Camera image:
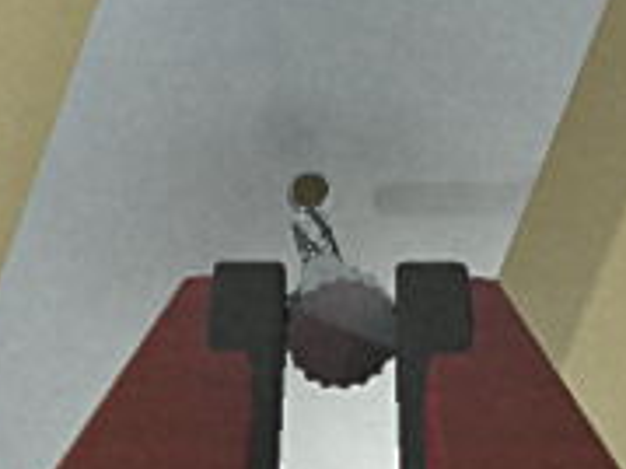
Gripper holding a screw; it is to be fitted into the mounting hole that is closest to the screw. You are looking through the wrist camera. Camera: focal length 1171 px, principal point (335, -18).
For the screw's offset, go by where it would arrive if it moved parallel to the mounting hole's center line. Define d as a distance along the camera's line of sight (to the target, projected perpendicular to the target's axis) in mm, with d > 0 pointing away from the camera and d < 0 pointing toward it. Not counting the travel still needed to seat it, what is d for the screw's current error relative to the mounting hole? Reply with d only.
0.8

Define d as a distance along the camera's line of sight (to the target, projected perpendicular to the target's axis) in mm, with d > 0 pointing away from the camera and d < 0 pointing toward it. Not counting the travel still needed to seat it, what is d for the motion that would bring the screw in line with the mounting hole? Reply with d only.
-0.8

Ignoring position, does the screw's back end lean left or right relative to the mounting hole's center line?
right

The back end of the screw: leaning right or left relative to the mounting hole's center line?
right

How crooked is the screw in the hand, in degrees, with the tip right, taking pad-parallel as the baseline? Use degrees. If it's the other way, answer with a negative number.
-7

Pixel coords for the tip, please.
(309, 222)

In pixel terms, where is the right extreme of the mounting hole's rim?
(328, 193)

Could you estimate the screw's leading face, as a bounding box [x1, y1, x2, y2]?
[291, 204, 327, 240]

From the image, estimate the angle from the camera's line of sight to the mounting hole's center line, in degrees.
16

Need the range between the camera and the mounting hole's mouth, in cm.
13.7 cm

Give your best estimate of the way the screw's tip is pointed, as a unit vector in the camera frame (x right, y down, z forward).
[-0.11, -0.09, 0.99]

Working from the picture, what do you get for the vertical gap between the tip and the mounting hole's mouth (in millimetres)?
9.0

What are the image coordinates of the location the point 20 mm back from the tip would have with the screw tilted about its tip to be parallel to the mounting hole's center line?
(306, 287)

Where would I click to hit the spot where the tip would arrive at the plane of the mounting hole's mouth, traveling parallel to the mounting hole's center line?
(310, 198)

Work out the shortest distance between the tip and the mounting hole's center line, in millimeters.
0.8
